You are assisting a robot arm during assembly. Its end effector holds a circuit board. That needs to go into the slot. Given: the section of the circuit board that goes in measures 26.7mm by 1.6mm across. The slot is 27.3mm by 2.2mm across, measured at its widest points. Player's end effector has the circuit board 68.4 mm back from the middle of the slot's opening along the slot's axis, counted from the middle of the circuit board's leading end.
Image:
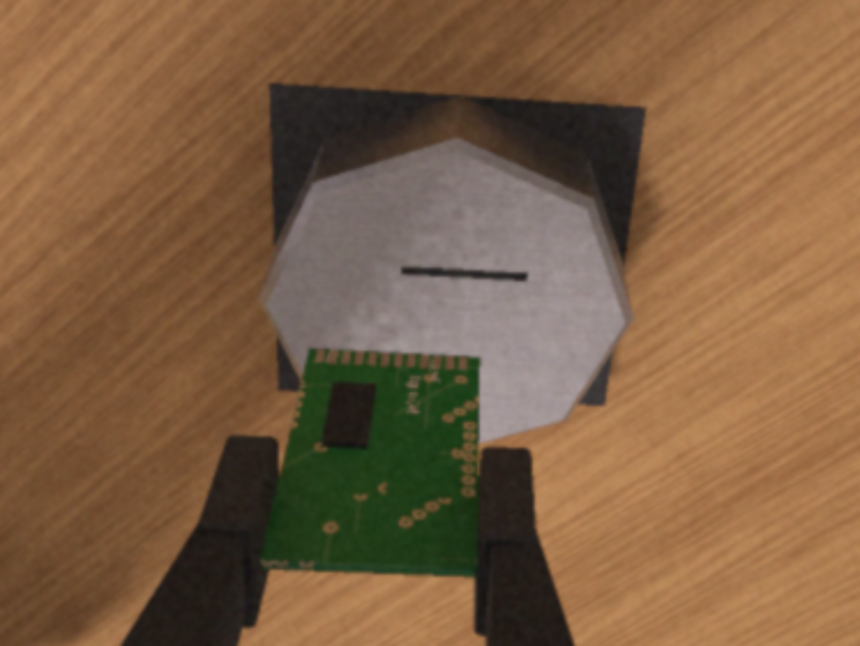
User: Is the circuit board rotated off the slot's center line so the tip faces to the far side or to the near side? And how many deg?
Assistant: 0.0°
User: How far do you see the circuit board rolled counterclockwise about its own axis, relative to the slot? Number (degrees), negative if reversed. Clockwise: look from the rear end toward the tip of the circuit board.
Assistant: 0.0
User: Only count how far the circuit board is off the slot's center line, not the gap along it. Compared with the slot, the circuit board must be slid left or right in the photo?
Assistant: Right
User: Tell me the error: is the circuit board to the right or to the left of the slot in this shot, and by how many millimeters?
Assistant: To the left, 12 millimeters
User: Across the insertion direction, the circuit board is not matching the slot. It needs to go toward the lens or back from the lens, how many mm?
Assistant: Back from the lens, 25 mm.
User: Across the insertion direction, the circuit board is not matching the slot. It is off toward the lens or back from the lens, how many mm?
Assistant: Toward the lens, 25 mm.
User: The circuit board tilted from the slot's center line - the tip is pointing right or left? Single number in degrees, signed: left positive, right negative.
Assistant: -0.1
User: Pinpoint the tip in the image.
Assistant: (394, 355)
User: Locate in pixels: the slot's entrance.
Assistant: (464, 273)
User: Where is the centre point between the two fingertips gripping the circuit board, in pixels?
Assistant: (379, 488)
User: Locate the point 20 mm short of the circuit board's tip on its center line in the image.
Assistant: (385, 436)
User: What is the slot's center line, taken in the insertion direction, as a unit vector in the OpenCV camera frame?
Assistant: [-0.03, -0.51, 0.86]
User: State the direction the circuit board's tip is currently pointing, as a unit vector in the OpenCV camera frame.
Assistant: [-0.03, -0.51, 0.86]
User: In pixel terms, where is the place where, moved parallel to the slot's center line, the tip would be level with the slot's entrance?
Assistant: (417, 164)
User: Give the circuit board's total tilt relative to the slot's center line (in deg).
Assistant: 0.1
